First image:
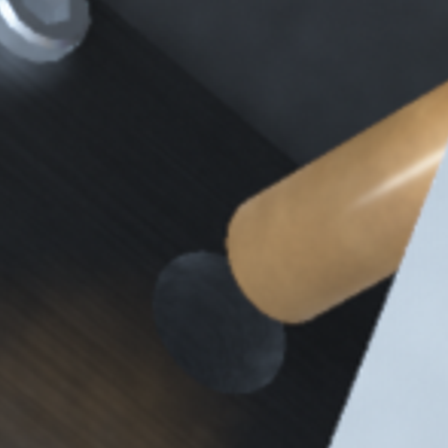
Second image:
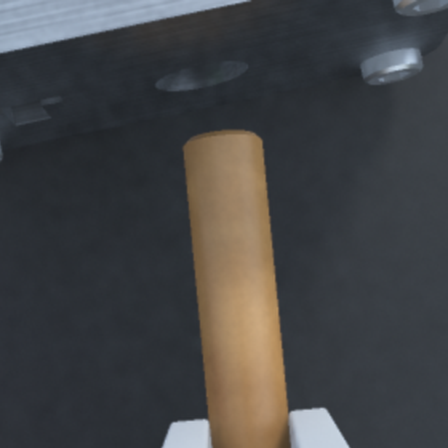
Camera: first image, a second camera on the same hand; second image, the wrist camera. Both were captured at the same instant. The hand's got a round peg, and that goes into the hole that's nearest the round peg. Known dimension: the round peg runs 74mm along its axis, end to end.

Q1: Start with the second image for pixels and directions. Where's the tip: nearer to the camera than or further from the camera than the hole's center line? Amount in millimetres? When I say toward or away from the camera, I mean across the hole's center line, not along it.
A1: 0.3 mm further
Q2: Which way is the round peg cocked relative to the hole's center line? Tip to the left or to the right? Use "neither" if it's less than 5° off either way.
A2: right
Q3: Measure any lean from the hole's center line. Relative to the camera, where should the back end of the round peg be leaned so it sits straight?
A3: Away from the camera
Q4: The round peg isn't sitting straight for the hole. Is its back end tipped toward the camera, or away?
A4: Toward
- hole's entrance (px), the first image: (220, 321)
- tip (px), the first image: (274, 262)
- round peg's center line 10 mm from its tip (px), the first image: (382, 200)
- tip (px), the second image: (222, 138)
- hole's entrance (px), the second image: (202, 76)
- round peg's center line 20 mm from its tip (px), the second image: (240, 329)
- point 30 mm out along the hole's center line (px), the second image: (262, 359)
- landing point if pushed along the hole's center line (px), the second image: (208, 75)
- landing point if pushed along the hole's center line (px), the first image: (213, 312)
